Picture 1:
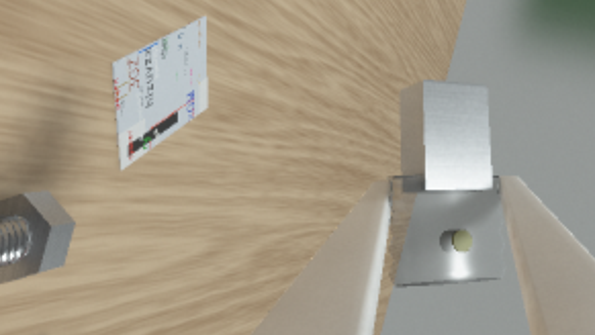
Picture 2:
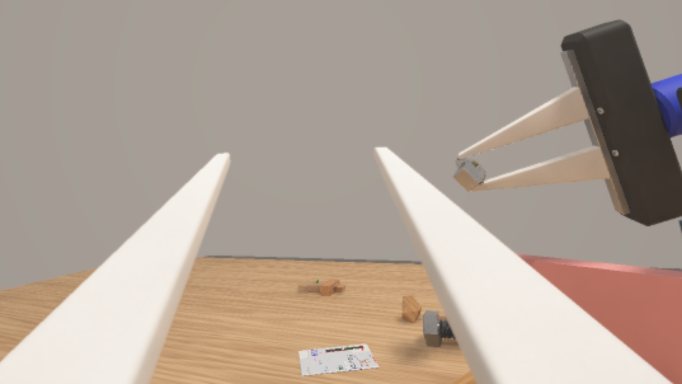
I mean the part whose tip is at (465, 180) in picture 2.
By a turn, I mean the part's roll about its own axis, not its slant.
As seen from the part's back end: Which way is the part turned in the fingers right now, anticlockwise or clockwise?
Clockwise
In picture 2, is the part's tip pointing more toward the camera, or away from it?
Toward
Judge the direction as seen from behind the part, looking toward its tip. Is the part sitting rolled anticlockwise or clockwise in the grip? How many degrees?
Clockwise, 29°
